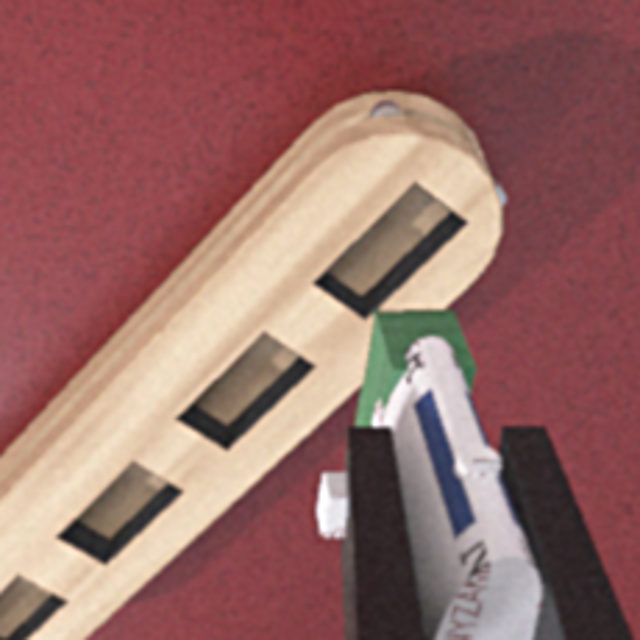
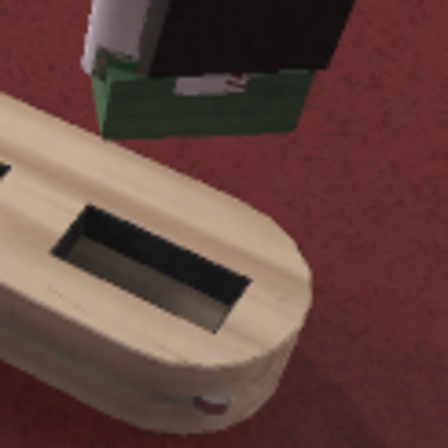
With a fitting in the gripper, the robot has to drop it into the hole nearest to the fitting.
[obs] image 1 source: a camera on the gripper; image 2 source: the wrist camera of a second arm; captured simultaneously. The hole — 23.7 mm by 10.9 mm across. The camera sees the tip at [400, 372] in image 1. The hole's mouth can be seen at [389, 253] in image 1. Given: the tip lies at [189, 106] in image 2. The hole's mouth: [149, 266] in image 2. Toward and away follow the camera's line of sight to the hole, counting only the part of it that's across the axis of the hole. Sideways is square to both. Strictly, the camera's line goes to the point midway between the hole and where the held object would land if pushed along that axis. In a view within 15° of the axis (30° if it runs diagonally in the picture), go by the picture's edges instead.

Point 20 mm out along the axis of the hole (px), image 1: [405, 329]
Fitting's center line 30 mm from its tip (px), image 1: [456, 557]
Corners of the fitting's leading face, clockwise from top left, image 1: [374, 309], [449, 309], [423, 430], [354, 432]
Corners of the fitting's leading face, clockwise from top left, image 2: [93, 79], [273, 72], [288, 133], [103, 140]
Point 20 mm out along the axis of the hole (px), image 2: [180, 166]
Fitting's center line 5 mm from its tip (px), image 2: [196, 80]
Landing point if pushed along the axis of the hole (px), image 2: [143, 256]
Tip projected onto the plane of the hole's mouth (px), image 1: [378, 255]

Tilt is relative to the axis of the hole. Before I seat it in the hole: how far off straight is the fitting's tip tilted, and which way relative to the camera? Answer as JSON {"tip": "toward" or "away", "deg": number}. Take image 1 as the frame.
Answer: {"tip": "toward", "deg": 5.2}

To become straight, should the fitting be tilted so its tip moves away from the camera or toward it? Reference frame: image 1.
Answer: It should be tilted so its tip moves away from the camera.

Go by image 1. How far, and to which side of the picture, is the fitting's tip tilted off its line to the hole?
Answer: 4.7° to the left

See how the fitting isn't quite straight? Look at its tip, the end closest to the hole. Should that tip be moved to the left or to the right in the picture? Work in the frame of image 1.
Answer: Right

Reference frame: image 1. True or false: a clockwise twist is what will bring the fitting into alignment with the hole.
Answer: True

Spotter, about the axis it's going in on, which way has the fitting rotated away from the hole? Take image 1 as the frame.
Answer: Counterclockwise

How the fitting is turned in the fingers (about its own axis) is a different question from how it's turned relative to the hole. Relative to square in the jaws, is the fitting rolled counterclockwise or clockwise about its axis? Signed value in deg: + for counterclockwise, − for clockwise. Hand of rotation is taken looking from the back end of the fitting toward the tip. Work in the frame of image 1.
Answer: -4.3

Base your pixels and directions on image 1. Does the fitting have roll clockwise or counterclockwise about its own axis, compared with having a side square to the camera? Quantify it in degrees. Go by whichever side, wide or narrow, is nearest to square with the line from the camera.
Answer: Clockwise, 21.0°
